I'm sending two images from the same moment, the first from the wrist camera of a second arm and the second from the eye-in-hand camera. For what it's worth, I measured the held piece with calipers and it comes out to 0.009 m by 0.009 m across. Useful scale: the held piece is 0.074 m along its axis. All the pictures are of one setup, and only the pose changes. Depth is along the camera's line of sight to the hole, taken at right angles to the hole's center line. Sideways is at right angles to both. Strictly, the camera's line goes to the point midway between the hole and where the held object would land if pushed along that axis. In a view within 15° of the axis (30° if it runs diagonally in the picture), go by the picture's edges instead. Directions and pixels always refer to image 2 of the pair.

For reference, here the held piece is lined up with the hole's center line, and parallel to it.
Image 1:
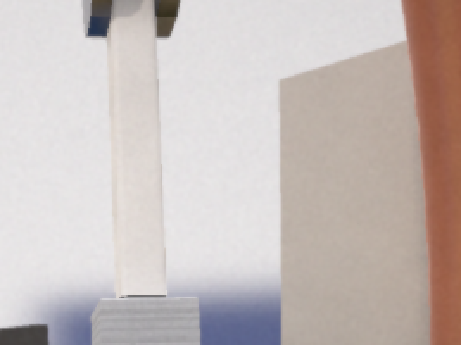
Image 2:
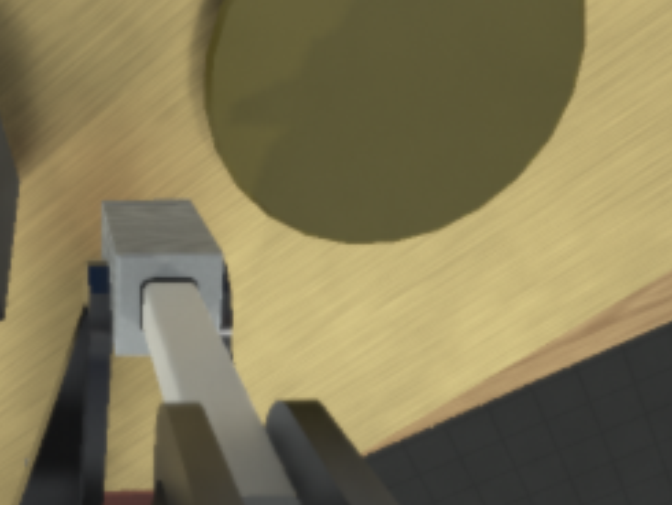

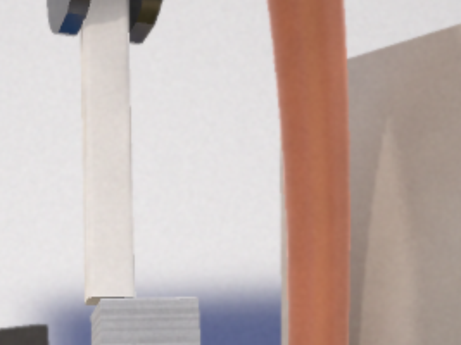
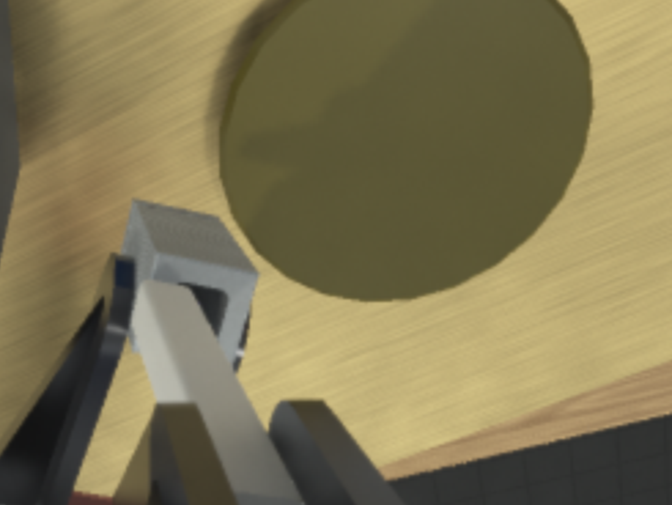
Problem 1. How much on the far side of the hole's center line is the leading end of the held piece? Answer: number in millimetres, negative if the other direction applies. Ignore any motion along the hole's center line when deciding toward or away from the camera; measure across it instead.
-3.6
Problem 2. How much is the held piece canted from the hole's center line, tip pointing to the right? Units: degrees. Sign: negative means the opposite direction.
-0.7
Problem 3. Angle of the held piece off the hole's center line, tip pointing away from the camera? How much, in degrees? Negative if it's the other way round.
-0.4

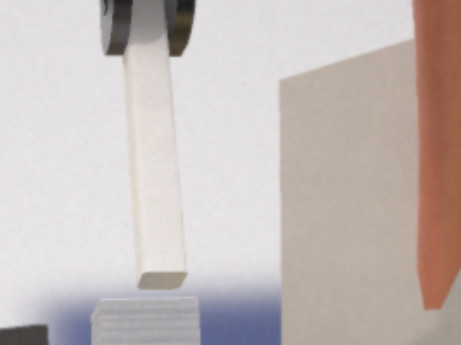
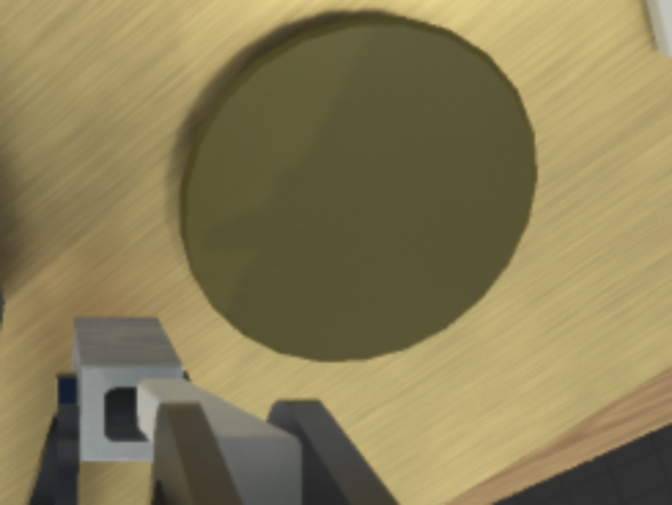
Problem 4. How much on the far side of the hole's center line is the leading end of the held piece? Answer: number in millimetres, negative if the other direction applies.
-1.5
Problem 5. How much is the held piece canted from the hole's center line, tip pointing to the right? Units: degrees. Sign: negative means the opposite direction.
-4.2
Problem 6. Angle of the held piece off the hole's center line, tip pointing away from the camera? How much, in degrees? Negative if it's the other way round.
10.2
